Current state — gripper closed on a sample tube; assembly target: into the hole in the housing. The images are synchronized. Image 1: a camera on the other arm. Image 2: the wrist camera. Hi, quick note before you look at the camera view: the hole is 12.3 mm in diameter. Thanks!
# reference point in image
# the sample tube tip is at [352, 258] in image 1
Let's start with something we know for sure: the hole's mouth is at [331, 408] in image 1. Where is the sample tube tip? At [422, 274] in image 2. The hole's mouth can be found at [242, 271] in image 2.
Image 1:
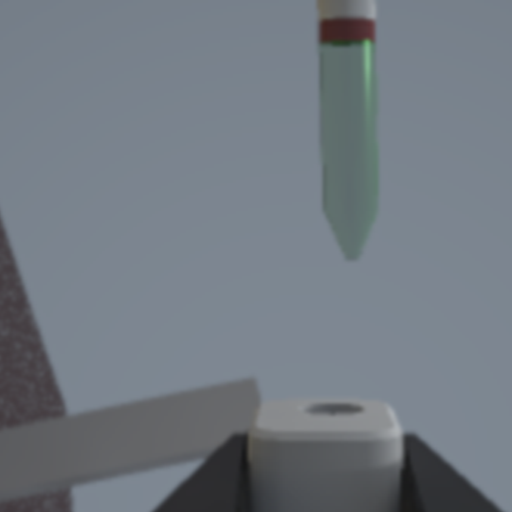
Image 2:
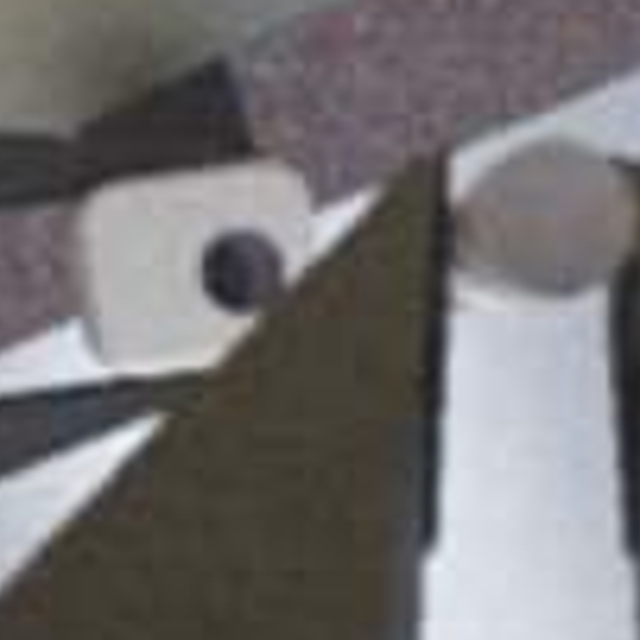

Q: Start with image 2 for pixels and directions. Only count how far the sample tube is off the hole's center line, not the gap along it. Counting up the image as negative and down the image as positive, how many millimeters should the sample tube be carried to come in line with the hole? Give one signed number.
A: -1.2 mm
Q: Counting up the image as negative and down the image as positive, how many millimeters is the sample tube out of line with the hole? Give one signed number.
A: +1.2 mm
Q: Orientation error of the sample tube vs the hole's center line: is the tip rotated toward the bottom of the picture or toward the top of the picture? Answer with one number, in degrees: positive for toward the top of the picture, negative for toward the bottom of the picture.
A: -1
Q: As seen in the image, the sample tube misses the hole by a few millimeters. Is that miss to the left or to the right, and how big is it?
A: To the right, 19.3 mm
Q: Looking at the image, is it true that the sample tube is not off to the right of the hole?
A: No
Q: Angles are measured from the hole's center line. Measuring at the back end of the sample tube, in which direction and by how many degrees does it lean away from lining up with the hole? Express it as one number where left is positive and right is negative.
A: +5°
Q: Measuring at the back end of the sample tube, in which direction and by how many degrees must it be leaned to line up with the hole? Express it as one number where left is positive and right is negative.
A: -5°
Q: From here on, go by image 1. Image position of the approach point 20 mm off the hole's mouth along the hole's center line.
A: [332, 302]
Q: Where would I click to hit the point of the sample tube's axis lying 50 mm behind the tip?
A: [346, 12]
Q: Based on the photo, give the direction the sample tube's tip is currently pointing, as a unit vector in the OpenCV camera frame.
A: [0.03, 0.94, 0.34]
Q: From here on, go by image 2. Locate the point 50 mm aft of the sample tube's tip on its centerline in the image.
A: [483, 249]
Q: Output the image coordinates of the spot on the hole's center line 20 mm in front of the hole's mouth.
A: [261, 265]
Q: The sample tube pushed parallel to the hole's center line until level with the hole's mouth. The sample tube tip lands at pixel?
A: [380, 282]
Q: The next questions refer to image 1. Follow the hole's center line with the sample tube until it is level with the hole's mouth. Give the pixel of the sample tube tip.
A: [351, 391]
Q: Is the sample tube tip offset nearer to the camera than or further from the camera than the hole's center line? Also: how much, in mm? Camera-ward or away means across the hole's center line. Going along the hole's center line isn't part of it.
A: Further, 19.0 mm
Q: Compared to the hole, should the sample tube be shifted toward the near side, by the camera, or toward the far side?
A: Toward the near side, 19.0 mm.
